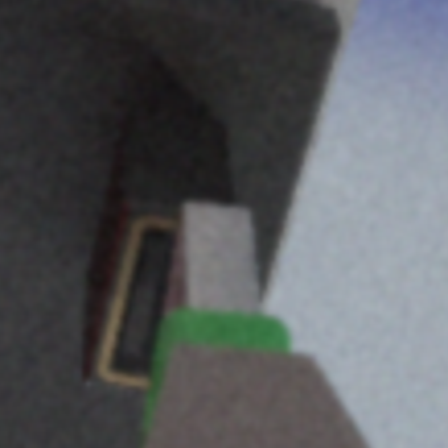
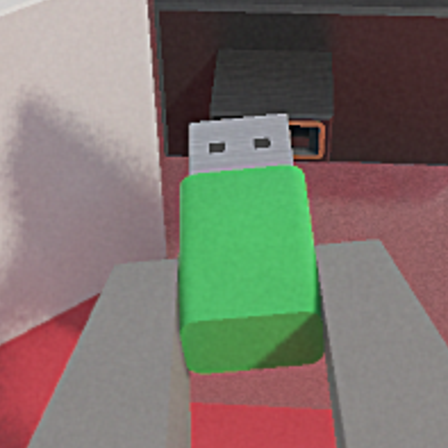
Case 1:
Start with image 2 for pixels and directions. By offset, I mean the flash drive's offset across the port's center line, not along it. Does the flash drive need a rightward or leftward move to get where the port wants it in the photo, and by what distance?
Rightward, 3.9 mm

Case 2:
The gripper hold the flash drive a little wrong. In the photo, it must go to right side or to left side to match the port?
Right side

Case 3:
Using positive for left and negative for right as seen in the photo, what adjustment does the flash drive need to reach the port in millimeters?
-3.9 mm

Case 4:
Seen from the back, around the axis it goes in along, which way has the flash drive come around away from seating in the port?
Counterclockwise

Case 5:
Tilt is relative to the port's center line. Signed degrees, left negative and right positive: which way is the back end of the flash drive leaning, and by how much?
+5.5°

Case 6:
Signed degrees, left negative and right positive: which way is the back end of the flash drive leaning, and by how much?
+5.5°

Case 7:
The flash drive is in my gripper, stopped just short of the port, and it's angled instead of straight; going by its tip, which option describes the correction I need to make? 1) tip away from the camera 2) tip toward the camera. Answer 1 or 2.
2

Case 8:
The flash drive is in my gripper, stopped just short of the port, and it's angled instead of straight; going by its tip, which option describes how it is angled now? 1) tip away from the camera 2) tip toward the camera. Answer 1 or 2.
1

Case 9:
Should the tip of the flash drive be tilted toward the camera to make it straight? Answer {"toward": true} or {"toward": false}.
{"toward": true}

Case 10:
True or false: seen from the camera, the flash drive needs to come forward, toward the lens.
False
